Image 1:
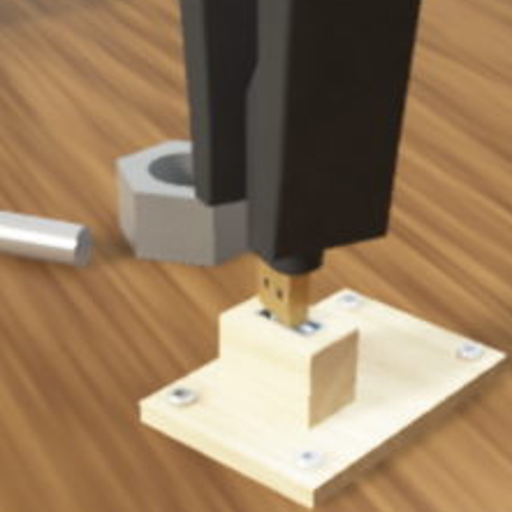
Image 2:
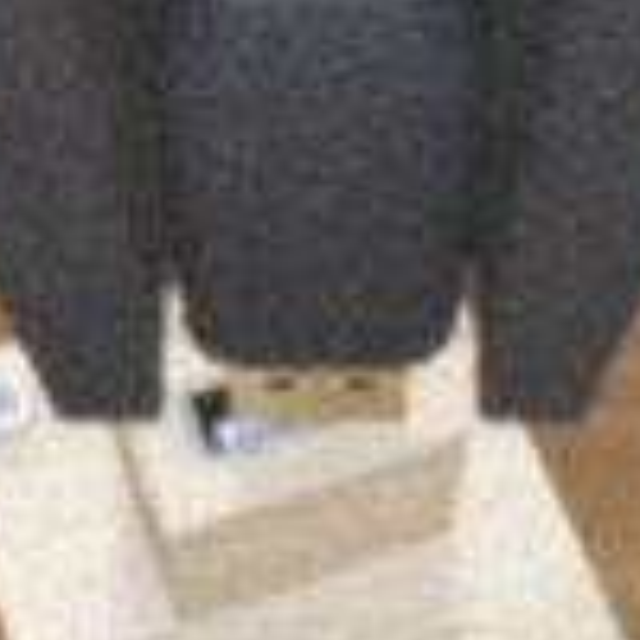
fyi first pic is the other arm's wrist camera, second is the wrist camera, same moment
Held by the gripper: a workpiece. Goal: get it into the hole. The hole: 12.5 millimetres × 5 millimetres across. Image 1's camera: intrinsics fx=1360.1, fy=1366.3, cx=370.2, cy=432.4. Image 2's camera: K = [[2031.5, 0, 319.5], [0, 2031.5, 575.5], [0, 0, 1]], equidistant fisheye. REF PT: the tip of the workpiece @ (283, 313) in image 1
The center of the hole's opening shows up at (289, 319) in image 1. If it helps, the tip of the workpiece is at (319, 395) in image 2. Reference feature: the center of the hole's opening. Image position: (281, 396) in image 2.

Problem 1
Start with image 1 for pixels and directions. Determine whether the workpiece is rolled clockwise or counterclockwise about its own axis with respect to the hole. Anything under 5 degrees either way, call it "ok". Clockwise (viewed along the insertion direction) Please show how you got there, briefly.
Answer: Across its tip, its midline runs from (272, 315) to (293, 310)
Matched to the hole, that would run from (275, 317) to (290, 308)
So it's rolled about 21° clockwise
So: Clockwise

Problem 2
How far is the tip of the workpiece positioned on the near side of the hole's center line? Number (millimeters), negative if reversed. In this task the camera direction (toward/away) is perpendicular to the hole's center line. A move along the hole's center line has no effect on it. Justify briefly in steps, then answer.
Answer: Image 1: tip at (283, 313), hole at (289, 319)
Image 2: tip at (319, 395), hole at (281, 396)
Let g be the gap along the axis, d the offset away from image 1's camera, and s the offset to the right in image 1
s ≈ -1.2 mm
In image 1 it looks 1.3 mm out along the axis: 0.88 g + 0.48 d = 1.3
In image 2 it looks 2.6 mm across the axis (right is positive): 0.85 d - 0.52 s = 2.6
Solving: g = 0.2 mm, d = 2.3 mm
So: -2.3
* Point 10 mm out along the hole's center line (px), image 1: (290, 271)
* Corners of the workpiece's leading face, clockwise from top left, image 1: (257, 301), (278, 297), (309, 324), (287, 329)
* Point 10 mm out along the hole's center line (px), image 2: (278, 322)
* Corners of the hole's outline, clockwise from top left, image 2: (184, 395), (352, 338), (379, 397), (208, 455)
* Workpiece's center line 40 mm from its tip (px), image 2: (319, 32)
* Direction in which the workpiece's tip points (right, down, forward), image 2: [0.00, 0.39, 0.92]
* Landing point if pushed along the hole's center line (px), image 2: (319, 397)
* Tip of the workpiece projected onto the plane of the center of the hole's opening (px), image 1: (283, 313)
